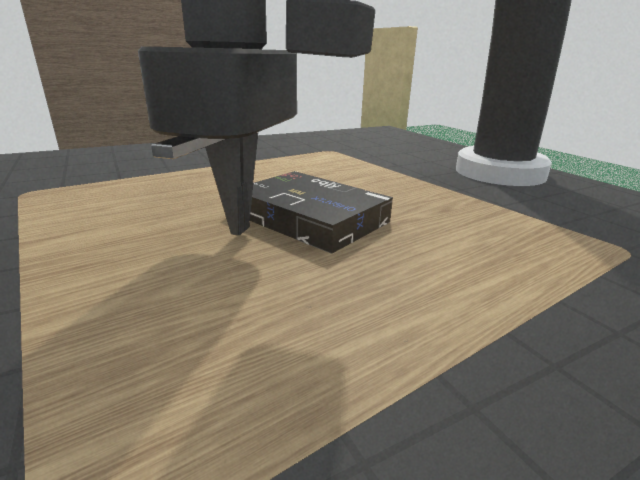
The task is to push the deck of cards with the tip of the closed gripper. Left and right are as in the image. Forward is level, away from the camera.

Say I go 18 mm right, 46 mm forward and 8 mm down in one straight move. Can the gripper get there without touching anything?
No
